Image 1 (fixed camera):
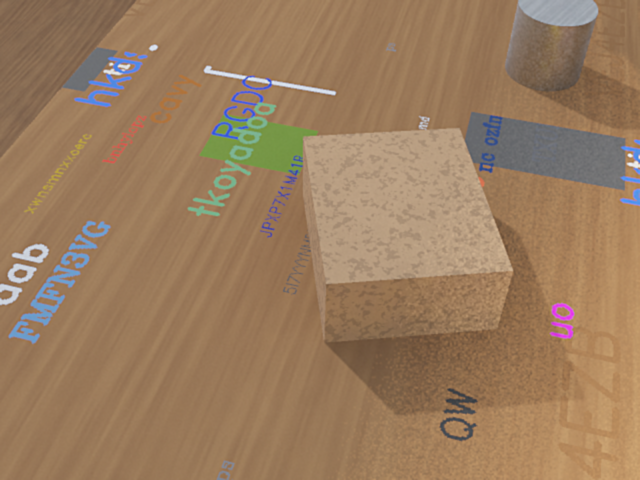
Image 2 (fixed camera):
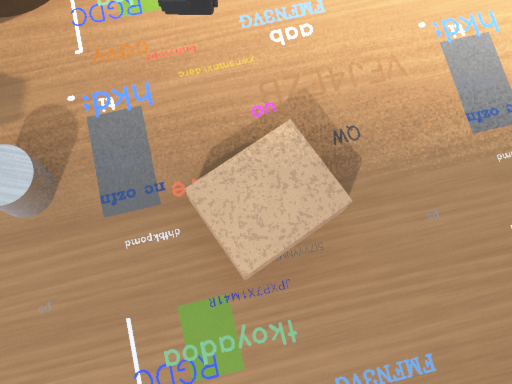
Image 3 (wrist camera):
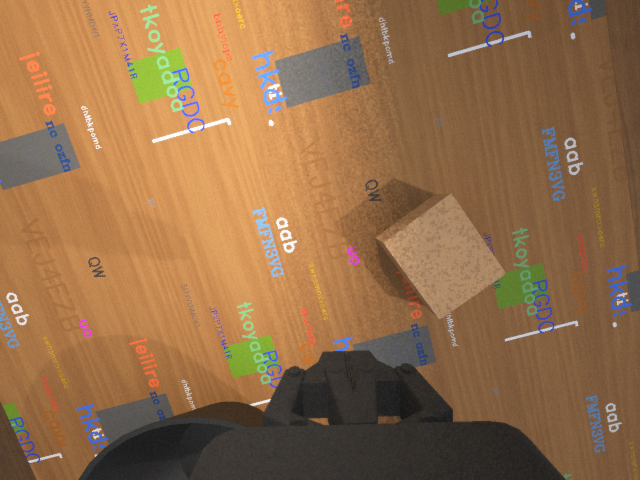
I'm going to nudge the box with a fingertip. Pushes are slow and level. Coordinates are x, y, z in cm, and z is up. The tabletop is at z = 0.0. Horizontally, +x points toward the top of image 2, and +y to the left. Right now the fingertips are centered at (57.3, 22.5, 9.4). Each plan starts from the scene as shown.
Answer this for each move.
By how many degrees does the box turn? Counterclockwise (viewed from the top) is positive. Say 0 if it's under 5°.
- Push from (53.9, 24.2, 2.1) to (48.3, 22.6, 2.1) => 38
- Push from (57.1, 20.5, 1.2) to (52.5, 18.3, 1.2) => -32
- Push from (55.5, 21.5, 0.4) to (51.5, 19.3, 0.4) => -8
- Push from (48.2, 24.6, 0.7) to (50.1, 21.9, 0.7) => -29
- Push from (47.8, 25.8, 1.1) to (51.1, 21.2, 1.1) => -36
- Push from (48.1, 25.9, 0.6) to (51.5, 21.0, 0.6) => -37
